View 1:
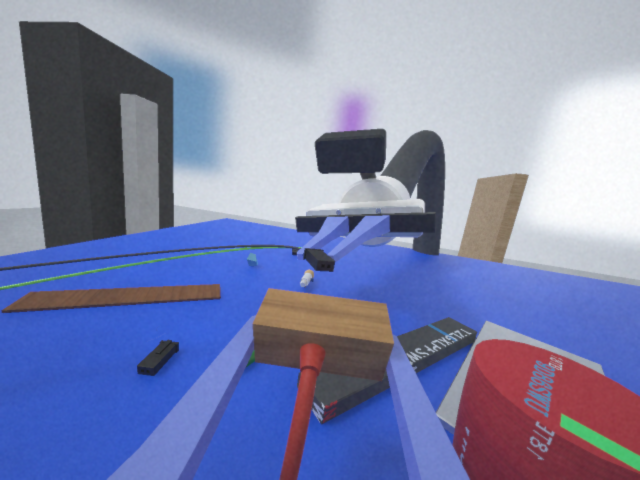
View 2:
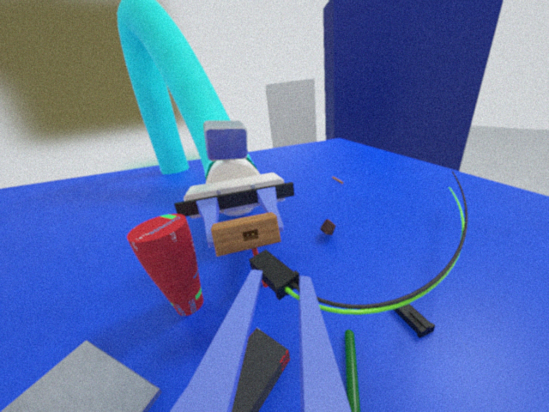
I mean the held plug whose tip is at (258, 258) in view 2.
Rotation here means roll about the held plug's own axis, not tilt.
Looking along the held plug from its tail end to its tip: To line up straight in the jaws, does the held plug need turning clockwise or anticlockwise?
clockwise
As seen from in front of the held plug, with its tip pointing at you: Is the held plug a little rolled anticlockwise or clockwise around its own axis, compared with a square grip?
clockwise
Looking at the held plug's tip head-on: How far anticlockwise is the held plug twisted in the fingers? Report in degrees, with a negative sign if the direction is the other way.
-16
